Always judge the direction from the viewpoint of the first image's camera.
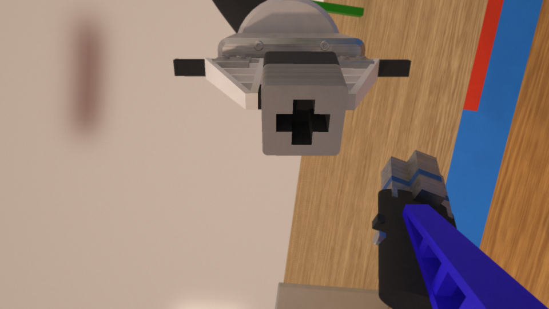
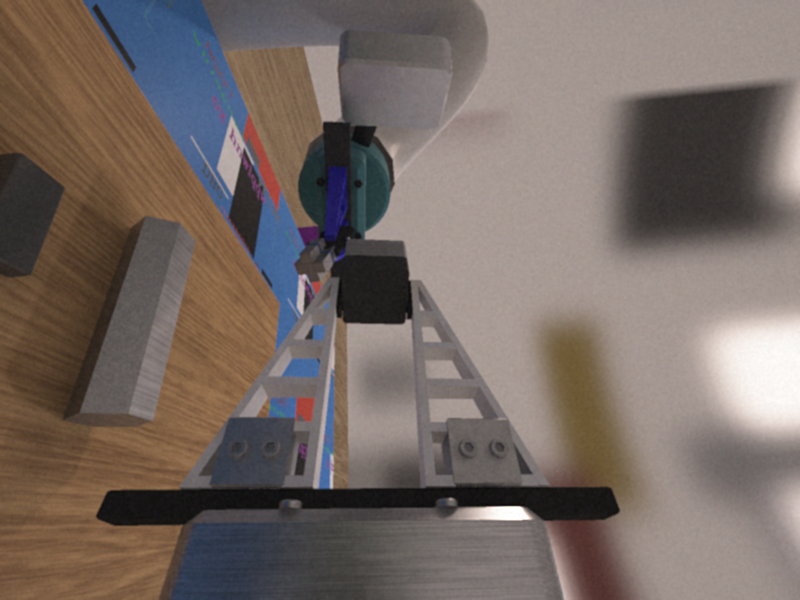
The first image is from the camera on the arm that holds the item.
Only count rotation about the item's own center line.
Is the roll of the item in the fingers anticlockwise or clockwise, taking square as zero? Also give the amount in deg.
15° clockwise
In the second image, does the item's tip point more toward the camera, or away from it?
toward
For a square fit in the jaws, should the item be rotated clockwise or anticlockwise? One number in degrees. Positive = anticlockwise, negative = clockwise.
15
